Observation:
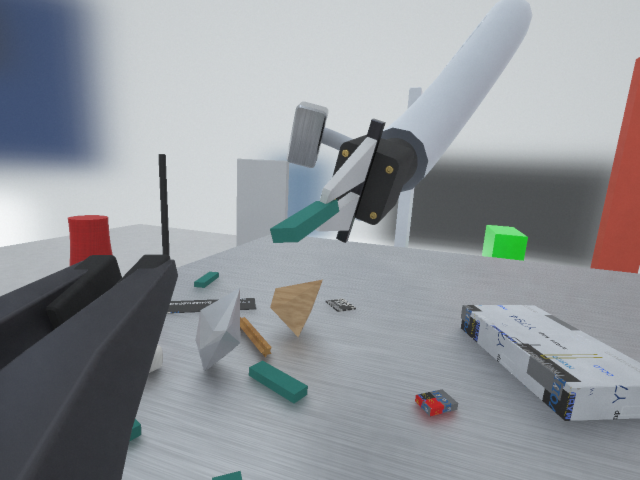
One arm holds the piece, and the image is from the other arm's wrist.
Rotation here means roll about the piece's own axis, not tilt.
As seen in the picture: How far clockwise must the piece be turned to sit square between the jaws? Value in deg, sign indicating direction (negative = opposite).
27
